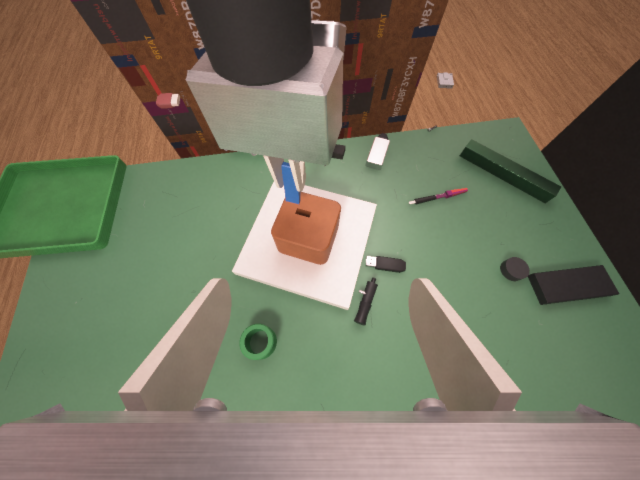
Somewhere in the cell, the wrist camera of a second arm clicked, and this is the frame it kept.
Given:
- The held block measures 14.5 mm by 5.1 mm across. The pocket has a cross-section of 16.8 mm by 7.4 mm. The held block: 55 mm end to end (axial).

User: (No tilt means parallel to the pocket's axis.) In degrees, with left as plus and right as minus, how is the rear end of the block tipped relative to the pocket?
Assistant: -3°

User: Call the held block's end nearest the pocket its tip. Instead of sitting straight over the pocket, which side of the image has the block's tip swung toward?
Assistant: Left

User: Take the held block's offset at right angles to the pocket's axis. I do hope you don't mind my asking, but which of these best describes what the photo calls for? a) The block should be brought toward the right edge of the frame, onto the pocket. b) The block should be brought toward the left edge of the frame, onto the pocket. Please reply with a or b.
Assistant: a

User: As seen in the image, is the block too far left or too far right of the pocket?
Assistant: Too far left

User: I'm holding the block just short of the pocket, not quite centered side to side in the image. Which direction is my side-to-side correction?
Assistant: Rightward.

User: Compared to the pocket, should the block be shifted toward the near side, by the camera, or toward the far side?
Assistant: Toward the near side, 4.0 mm.

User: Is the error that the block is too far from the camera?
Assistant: Yes

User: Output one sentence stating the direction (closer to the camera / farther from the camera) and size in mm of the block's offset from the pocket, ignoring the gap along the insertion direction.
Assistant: The block is 4.0 mm farther from the camera.
